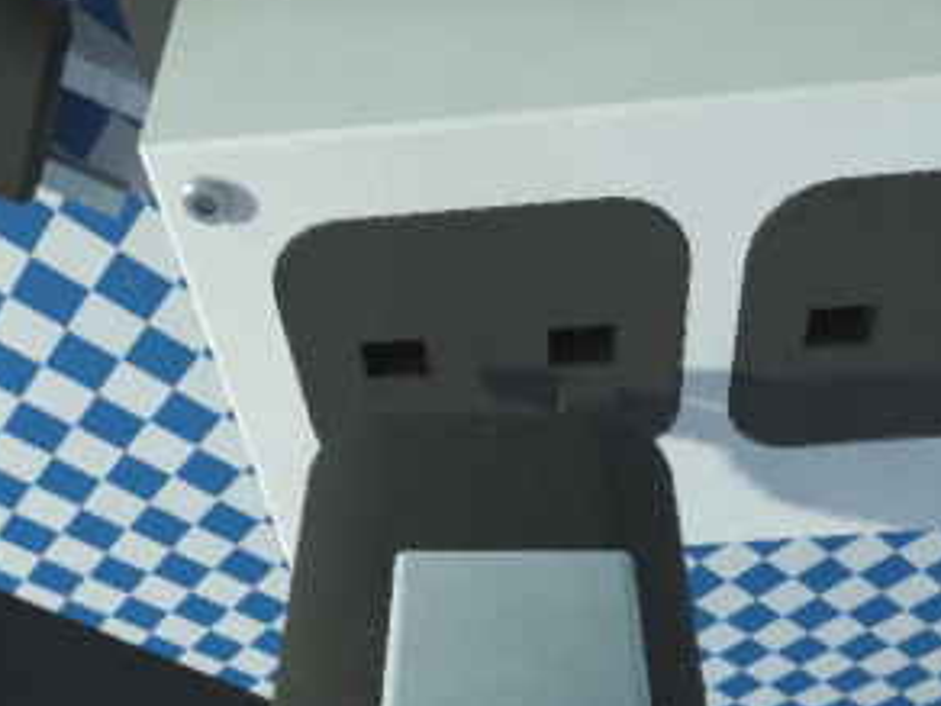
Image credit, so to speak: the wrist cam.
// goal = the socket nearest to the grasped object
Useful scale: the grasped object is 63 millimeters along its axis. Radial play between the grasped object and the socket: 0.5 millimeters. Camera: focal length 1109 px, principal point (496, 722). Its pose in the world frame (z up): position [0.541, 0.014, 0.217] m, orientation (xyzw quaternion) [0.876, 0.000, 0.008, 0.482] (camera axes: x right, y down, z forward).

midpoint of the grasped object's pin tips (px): (491, 391)
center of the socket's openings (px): (488, 353)
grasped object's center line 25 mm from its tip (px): (490, 542)
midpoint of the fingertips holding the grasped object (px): (511, 693)
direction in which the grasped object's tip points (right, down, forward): [0.00, -0.79, 0.61]
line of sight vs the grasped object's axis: 36°
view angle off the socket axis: 39°
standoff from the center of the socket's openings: 6.4 mm
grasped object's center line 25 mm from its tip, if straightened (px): (494, 558)
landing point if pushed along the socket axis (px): (490, 353)
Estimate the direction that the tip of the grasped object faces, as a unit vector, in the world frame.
[0.02, -0.09, -1.00]
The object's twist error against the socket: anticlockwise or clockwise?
The twist error is clockwise.
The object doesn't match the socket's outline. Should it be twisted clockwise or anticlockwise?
anticlockwise
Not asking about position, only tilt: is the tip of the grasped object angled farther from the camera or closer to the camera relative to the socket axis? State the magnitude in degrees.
farther, 5°
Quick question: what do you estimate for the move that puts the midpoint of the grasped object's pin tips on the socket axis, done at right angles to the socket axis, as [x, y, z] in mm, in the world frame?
[-0.2, 0.0, 0.0]
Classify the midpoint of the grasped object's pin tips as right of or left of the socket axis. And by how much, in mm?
right, 0.2 mm
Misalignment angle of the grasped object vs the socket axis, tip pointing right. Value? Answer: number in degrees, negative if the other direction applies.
1
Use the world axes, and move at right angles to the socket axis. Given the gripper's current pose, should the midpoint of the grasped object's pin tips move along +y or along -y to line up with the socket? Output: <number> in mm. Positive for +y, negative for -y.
0.0
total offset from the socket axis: 0.2 mm
